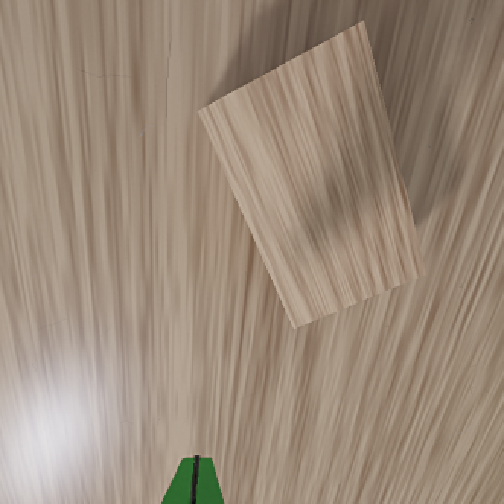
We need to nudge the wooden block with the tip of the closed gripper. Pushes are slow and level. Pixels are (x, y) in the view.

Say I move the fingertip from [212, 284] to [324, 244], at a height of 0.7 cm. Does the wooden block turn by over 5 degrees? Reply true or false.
true
